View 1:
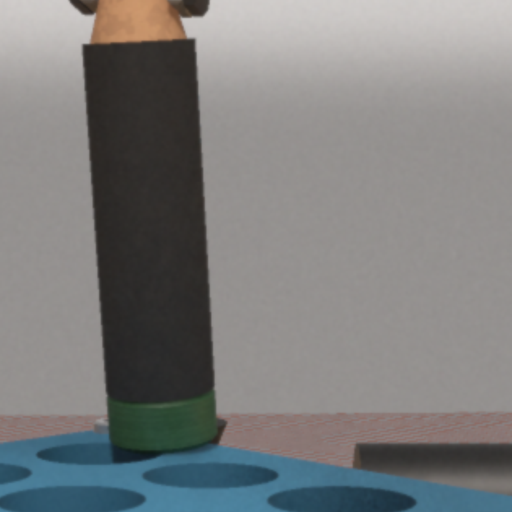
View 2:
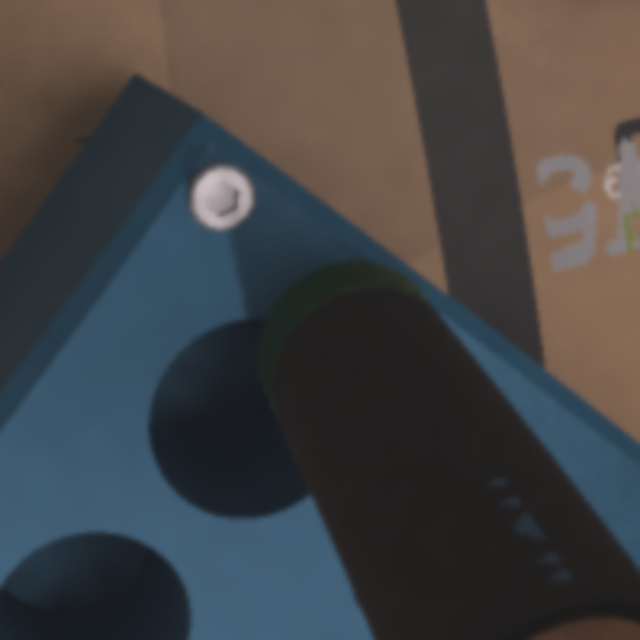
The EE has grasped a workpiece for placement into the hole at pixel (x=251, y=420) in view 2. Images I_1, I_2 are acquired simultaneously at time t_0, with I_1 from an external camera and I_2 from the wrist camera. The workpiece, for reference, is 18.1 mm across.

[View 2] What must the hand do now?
Swing the workpiece's tail end 6.5 degrees toward the top of the picture, pivoting on its leading end. Move the workpiece 9 mm to the left and 8 mm toward the bottom of the picture. Then guide it straight in.
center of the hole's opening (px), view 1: (99,453)
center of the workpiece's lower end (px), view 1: (163,440)
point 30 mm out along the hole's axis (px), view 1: (98,269)
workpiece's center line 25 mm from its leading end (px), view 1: (154,293)
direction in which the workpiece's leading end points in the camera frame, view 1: [0.05, 0.98, 0.18]
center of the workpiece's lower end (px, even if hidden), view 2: (346,346)
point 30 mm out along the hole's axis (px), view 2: (326,528)
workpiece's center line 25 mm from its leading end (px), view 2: (411,453)
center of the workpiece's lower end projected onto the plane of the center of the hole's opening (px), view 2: (343,343)
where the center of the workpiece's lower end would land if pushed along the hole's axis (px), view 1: (163,447)
